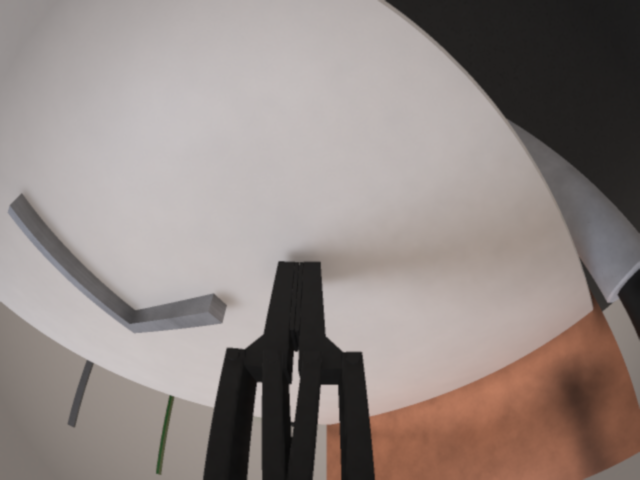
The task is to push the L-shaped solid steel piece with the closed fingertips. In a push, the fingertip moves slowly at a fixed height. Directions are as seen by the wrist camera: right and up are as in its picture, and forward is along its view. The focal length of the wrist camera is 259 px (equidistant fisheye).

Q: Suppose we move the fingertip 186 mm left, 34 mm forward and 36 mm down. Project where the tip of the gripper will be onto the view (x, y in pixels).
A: (99, 302)

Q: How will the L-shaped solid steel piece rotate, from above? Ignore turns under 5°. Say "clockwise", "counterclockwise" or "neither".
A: clockwise

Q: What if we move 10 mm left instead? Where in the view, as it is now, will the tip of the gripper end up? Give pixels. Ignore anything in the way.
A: (281, 276)
